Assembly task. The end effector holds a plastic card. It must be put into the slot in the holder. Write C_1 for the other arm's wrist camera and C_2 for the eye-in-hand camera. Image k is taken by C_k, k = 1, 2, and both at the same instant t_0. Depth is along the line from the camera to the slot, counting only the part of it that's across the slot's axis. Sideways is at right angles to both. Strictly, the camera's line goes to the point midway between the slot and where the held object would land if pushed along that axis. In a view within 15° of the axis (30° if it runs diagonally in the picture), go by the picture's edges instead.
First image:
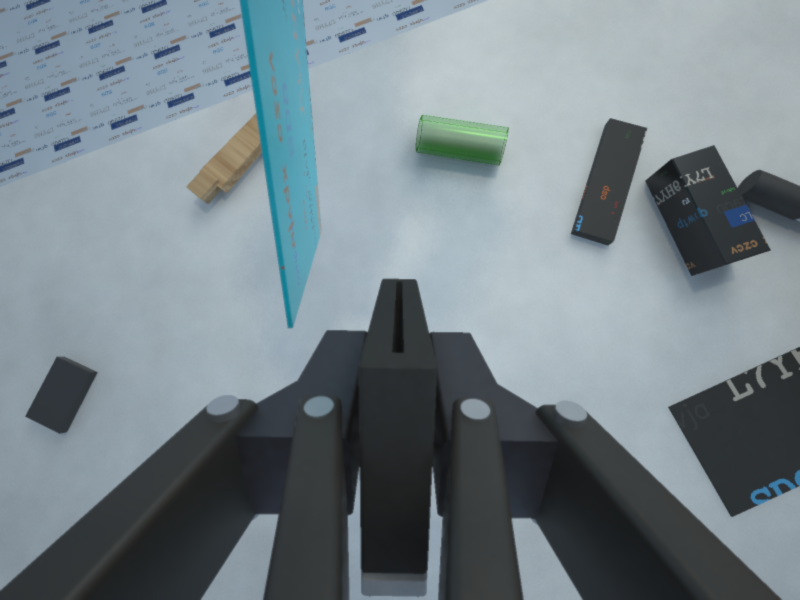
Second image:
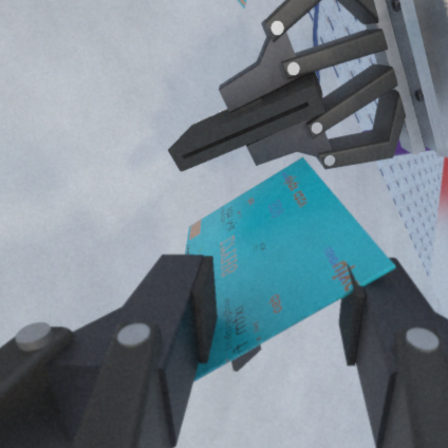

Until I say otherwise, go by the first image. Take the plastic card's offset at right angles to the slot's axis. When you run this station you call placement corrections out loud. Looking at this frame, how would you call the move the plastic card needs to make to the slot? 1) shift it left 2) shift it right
2
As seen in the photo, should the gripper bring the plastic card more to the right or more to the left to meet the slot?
It should bring it more to the right.
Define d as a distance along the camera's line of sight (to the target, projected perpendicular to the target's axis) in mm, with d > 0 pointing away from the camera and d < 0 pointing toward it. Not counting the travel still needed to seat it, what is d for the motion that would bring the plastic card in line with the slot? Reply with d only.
-10.8
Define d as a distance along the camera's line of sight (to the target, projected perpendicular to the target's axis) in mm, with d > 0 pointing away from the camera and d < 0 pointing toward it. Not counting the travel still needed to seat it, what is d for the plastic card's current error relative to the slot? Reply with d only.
10.8
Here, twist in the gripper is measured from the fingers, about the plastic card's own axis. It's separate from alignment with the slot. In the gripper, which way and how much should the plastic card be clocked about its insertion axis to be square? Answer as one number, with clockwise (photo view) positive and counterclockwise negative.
31°
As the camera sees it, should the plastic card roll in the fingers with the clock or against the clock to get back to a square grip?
with the clock
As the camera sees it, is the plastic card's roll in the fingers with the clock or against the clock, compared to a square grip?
against the clock
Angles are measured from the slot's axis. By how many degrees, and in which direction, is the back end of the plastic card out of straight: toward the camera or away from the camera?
14°, toward the camera
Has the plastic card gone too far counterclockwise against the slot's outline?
Yes
